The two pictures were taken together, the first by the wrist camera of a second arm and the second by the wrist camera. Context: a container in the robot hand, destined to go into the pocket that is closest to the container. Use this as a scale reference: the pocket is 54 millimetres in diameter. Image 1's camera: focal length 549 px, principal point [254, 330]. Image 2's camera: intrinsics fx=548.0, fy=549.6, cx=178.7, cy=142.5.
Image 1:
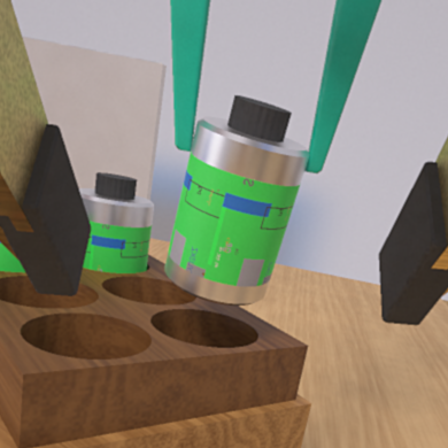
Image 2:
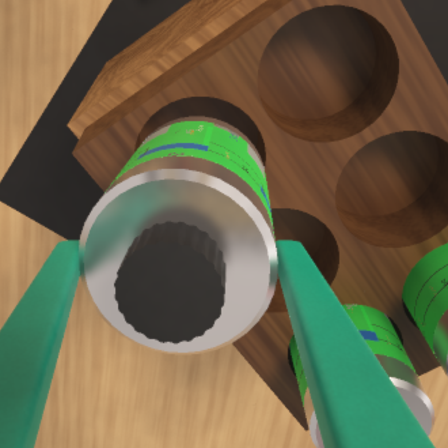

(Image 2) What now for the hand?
Swing the container's rear end 5 degrees right and 8 degrees away from the camera, pivoting on its leading end. Then push it straight in.
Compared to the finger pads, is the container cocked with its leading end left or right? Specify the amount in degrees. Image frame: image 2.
Right, 6 degrees
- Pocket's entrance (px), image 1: [205, 326]
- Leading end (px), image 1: [214, 283]
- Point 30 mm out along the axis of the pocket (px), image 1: [214, 268]
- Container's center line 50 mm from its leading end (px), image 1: [242, 181]
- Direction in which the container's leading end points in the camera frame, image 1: [-0.27, 0.86, 0.43]
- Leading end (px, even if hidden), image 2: [197, 181]
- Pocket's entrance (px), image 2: [199, 159]
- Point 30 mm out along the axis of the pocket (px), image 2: [201, 192]
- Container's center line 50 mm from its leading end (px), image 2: [183, 235]
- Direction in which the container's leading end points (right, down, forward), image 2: [0.11, -0.23, 0.97]
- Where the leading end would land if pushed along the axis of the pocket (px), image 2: [197, 157]
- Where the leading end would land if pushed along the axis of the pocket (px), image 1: [207, 328]
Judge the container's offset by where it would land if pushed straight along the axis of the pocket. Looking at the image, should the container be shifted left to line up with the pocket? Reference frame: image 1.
Yes
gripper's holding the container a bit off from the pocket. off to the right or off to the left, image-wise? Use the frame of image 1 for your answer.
to the right
